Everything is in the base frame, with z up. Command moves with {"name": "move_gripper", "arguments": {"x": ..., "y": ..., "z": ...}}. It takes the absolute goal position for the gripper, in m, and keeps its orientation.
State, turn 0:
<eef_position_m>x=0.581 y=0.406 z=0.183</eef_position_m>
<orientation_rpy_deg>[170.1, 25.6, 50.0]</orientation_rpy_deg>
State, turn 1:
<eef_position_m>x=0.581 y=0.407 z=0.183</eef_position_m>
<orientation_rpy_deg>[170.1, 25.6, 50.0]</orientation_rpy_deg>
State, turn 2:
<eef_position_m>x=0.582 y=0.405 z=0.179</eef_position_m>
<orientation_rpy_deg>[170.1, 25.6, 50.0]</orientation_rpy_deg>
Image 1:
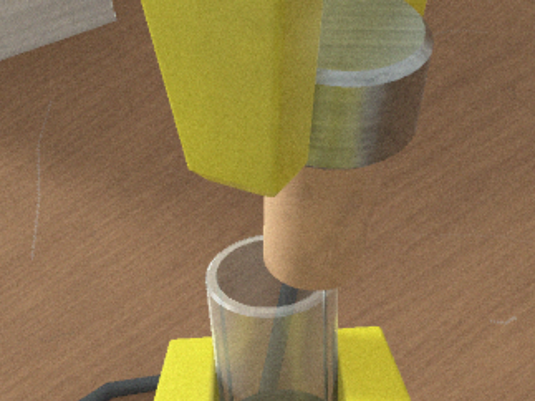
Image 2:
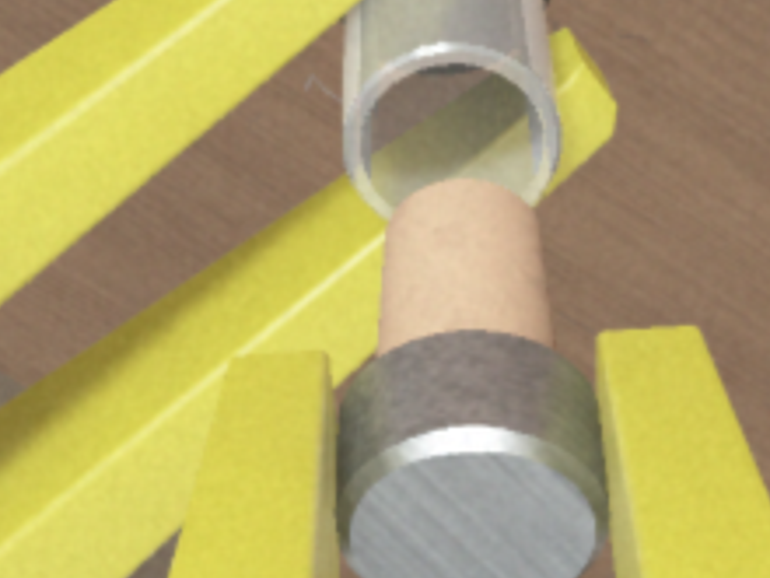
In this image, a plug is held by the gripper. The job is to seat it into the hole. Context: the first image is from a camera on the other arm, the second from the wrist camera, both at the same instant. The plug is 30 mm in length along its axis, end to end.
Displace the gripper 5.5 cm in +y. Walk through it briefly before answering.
Now at x=0.582 y=0.405 z=0.179
Move by x=0.000 y=0.055 z=0.000
x: 0.582 + 0.000 = 0.582
y: 0.405 + 0.055 = 0.460
z: 0.179 + 0.000 = 0.179
So: {"name": "move_gripper", "arguments": {"x": 0.582, "y": 0.460, "z": 0.179}}

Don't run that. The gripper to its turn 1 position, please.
{"name": "move_gripper", "arguments": {"x": 0.581, "y": 0.407, "z": 0.183}}
